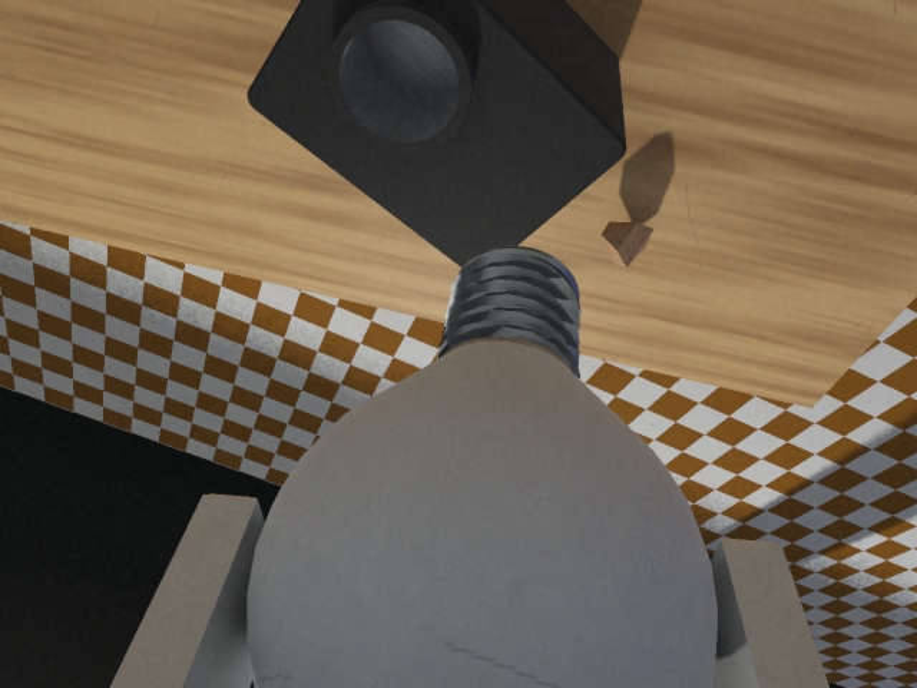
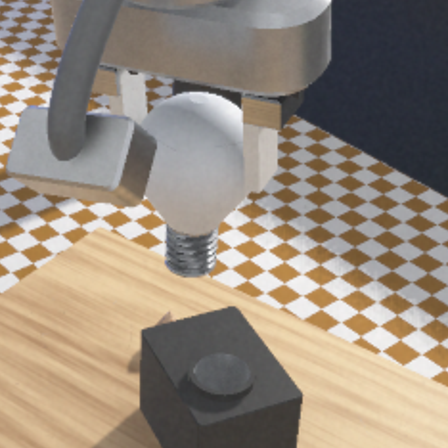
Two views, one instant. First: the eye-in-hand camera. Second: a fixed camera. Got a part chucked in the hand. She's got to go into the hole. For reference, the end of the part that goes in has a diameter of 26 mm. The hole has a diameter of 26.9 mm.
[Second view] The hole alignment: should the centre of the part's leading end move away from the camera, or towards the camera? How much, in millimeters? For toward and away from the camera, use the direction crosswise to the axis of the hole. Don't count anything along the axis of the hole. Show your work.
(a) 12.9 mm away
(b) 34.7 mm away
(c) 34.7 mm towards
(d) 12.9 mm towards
The second view: leading end at [190, 264], hole at [222, 371]
The first view: leading end at [516, 293], hole at [399, 85]
Let g be the gap along the axis, d the offset away from the second view's camera, and s the offset to the right in the second view
s ≈ -18.3 mm
In the second view it looks 51.3 mm out along the axis: 0.74 g + 0.67 d + 0.02 s = 51.3
In the first view it looks 38.9 mm across the axis (right is positive): 0.81 d - 0.59 s = 38.9
Solving: g = 38.4 mm, d = 34.7 mm
=> c
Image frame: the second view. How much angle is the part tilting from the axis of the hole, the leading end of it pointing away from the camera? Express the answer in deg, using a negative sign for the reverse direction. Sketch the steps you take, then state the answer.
If it were straight, the part would be seen about 54° from end-on
It's seen about 55° from end-on
Its back end leans 55 - 54 = 1° away from the camera, so its leading end points towards the camera
=> -1
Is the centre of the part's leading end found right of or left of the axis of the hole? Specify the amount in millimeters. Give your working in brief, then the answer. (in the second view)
Leading end at [190, 264], hole at [222, 371]
Gap along the axis ≈ 38.2 mm
Pushed straight in, it lands at [187, 324]
Its miss has a component of 36.8 px left
Scale that way ≈ 2.0 px/mm
Offset = 36.8 / 2.0 = 18.4 mm
=> 18.4 mm left
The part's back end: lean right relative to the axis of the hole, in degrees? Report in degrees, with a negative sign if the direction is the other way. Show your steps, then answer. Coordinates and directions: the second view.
Leading end at [190, 264]
50 mm back along its center line: [194, 176]
If it were straight, that would be at [193, 177]
The difference has a component of 1.2 px right
At about 2.14 px/mm, that's 1.2 / 2.14 = 0.6 mm
Its back end leans asin(0.6 / 50) = 1° that way, so its leading end points left
=> +1
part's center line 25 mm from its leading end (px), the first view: [504, 389]
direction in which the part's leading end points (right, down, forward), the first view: [0.15, -0.72, 0.68]
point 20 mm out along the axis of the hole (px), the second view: [224, 340]
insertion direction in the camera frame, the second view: [-0.02, 0.83, 0.56]
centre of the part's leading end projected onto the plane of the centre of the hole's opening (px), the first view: [529, 193]
